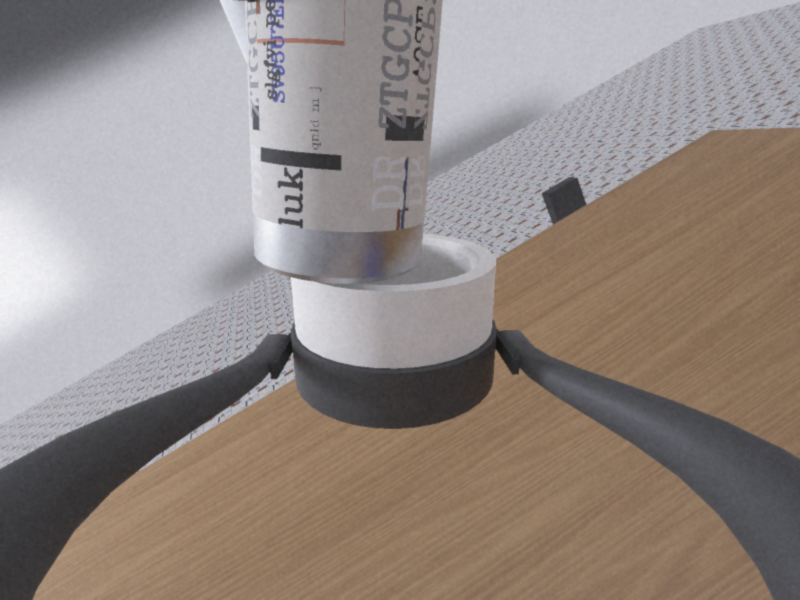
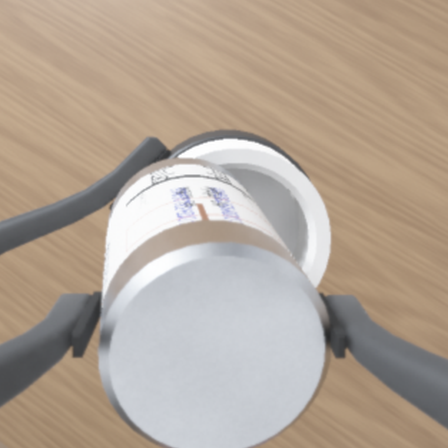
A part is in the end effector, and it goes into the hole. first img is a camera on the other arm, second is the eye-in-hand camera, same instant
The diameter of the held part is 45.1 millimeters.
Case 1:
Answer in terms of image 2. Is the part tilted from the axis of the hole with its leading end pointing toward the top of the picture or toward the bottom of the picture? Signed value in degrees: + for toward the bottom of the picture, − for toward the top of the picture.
-3
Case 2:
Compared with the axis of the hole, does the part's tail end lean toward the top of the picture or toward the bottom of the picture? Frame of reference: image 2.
Down
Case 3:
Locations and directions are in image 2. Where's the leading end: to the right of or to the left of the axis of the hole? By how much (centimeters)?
1.62 cm left
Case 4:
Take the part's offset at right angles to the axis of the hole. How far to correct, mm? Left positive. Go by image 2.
-16.2 mm
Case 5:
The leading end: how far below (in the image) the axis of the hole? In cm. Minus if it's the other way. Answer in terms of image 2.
-0.53
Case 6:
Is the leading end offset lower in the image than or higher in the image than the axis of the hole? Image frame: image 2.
Higher
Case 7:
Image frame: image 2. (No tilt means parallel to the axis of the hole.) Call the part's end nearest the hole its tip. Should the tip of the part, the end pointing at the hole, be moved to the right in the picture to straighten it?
Yes
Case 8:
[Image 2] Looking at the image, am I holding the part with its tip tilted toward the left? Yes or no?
Yes
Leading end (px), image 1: (339, 259)
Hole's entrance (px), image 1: (393, 256)
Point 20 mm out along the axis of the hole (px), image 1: (392, 187)
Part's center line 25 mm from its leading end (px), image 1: (341, 166)
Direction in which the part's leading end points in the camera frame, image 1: [-0.07, 0.94, 0.35]
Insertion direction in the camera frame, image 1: [0.01, 0.93, 0.36]
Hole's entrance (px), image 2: (235, 243)
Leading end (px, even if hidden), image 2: (183, 229)
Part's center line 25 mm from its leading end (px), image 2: (190, 255)
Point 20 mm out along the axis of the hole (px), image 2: (242, 262)
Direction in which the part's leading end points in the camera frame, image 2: [-0.13, -0.30, 0.94]
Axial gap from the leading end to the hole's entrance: 0.17 cm
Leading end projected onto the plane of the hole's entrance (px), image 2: (183, 228)
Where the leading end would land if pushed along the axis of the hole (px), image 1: (339, 265)
